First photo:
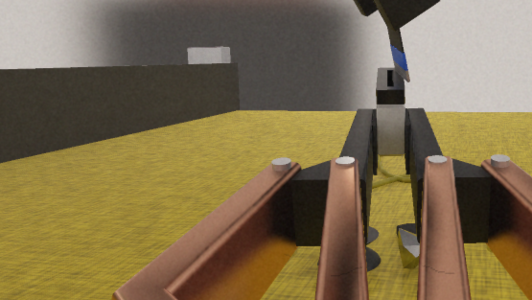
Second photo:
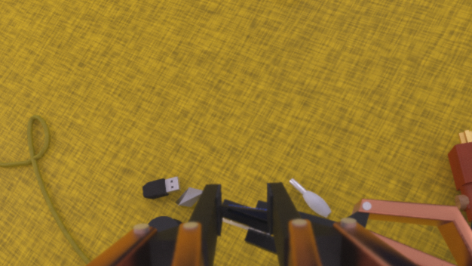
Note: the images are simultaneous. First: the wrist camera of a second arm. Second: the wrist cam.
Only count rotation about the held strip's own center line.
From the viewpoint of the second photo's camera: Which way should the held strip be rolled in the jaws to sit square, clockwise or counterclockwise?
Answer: Counterclockwise
